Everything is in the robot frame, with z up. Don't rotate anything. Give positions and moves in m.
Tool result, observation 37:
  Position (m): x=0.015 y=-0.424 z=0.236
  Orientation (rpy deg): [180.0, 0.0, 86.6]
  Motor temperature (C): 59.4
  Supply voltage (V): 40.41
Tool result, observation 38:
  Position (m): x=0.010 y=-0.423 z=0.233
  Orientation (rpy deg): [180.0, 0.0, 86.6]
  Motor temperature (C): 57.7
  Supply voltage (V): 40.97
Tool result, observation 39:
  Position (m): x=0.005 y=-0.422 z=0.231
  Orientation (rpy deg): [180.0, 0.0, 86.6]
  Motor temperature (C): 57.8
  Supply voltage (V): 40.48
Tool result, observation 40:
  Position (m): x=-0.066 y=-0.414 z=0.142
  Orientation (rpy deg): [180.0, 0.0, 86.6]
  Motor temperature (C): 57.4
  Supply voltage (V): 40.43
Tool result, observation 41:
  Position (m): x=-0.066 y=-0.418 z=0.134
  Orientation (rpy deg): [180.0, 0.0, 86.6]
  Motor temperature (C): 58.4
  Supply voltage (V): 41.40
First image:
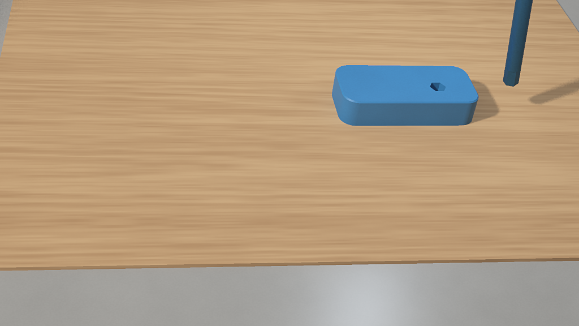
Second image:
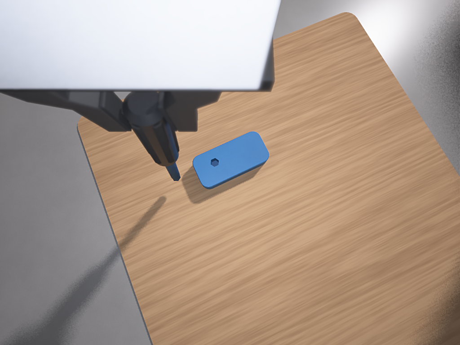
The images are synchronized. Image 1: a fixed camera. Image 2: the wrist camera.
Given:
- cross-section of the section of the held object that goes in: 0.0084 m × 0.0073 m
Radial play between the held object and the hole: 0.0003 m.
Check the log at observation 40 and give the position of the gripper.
x=-0.066 y=-0.414 z=0.142
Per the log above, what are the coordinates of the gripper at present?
x=-0.066 y=-0.418 z=0.134
